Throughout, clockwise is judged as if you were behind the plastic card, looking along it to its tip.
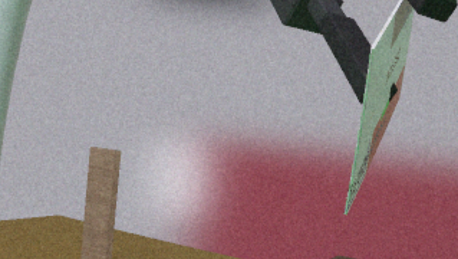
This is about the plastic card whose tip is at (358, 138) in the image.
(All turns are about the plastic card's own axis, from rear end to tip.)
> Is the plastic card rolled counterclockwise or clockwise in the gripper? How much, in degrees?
clockwise, 24°
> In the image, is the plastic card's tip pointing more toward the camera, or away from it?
toward
